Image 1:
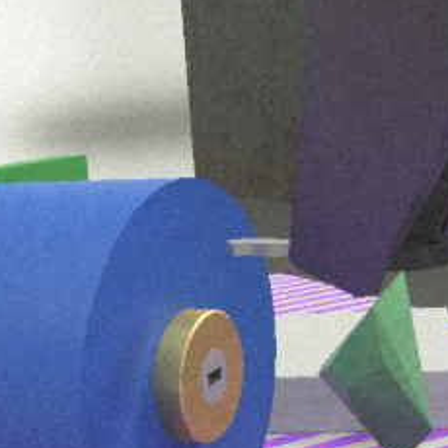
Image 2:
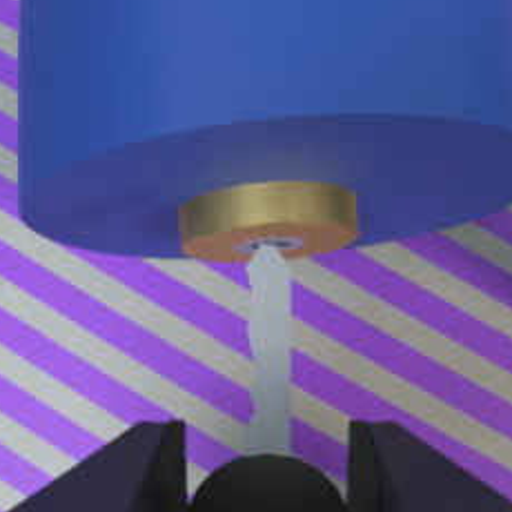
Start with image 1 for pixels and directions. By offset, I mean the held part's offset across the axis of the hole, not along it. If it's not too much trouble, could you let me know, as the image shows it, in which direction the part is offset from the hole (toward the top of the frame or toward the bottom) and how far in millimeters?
Toward the top of the frame, 28.0 mm

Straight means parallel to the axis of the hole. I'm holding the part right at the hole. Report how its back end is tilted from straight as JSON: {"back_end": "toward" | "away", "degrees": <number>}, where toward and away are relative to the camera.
{"back_end": "toward", "degrees": 4.6}

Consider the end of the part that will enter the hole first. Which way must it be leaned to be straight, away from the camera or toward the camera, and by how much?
Toward the camera, 4.6°

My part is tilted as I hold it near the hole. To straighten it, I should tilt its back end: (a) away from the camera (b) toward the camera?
a

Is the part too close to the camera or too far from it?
Too close

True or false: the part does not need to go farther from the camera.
False
